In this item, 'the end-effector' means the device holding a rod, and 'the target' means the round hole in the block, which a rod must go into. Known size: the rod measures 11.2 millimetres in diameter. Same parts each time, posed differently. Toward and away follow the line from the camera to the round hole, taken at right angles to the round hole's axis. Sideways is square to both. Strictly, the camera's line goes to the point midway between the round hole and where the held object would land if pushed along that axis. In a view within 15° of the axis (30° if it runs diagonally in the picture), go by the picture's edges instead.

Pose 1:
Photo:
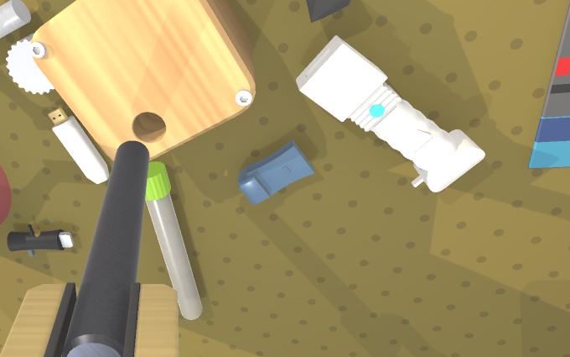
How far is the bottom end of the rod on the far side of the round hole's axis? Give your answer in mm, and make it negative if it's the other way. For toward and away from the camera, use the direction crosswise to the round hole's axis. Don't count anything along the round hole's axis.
5

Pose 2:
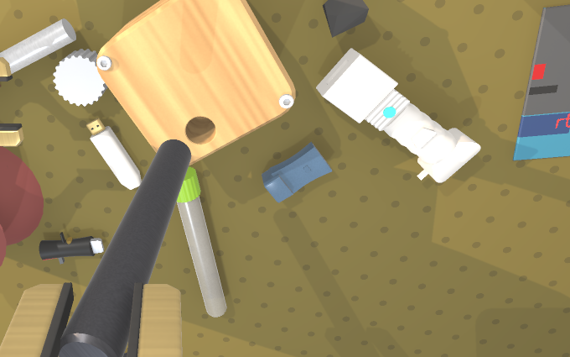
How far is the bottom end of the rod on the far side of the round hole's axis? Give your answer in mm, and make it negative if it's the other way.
-4

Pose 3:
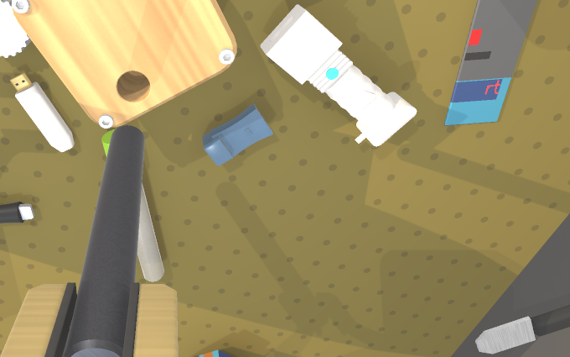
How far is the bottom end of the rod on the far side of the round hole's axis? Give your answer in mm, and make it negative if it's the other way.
10

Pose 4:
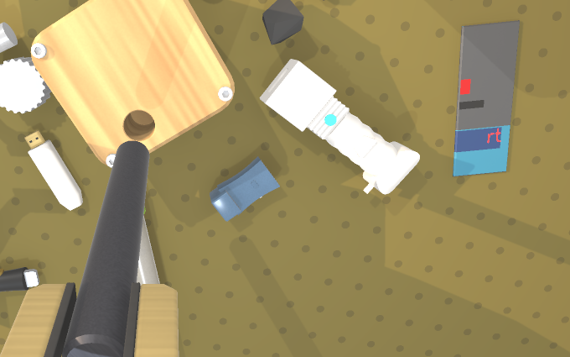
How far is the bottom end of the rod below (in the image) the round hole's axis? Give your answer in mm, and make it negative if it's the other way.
4

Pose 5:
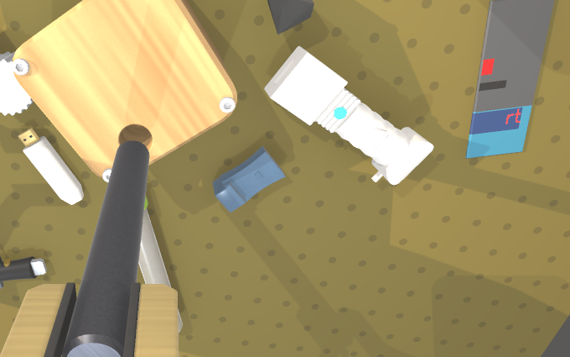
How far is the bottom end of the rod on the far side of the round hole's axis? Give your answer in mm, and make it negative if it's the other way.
0

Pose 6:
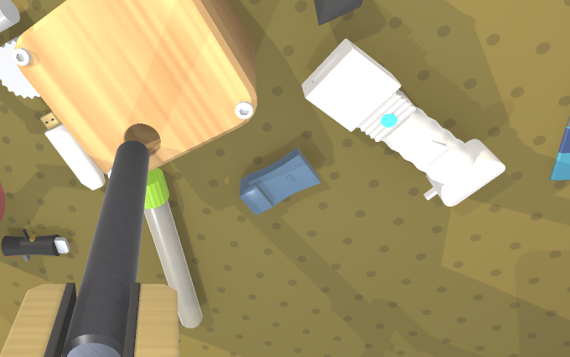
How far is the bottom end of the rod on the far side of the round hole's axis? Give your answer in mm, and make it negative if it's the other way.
6

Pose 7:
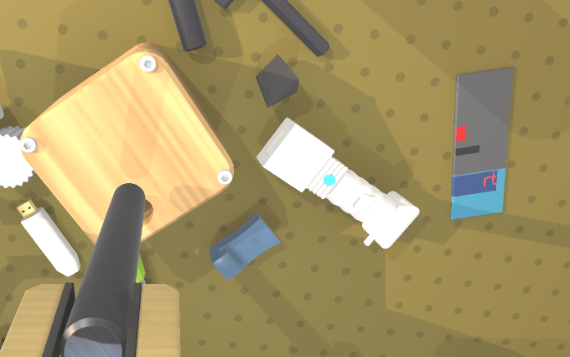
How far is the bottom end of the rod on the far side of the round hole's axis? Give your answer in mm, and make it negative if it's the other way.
-10

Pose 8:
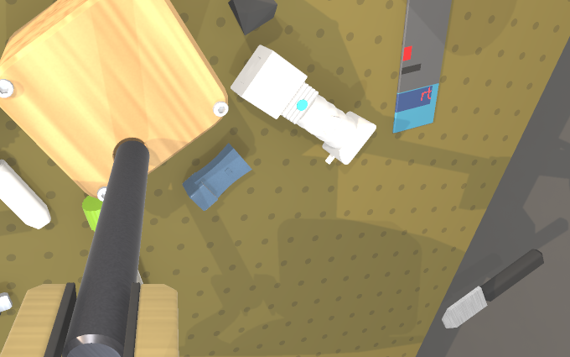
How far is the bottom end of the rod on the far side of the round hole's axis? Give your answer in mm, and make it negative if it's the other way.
-2
